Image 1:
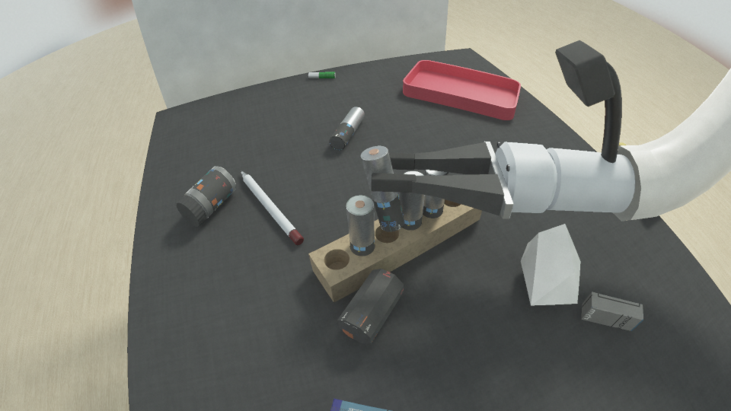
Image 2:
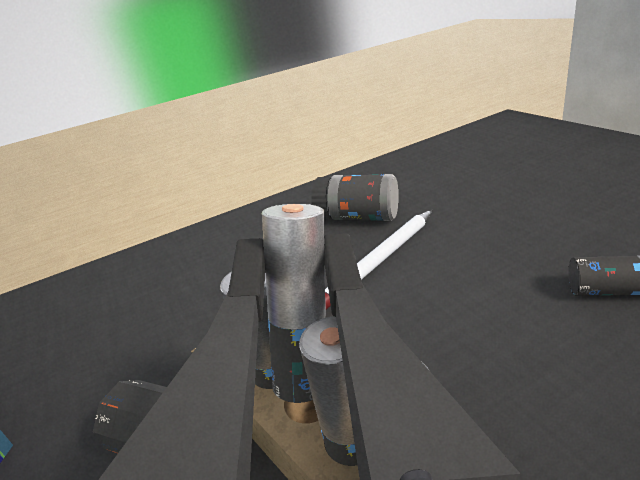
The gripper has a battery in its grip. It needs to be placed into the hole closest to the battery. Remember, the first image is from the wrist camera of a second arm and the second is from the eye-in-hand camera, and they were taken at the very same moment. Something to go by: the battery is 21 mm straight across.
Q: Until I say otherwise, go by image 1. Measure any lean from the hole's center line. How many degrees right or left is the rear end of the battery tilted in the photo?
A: 12° left.
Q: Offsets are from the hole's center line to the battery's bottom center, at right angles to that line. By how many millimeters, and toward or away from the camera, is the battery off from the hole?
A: 2 mm toward the camera.
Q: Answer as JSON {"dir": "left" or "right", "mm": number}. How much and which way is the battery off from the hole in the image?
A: {"dir": "right", "mm": 5}
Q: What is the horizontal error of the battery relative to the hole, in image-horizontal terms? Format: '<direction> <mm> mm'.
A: right 5 mm
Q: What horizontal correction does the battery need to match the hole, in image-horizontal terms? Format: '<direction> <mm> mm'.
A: left 5 mm
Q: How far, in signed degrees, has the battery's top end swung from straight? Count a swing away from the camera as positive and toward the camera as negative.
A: +9°
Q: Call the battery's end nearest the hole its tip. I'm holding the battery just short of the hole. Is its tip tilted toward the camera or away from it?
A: Toward the camera.
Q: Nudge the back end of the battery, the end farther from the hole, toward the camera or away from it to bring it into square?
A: Toward the camera
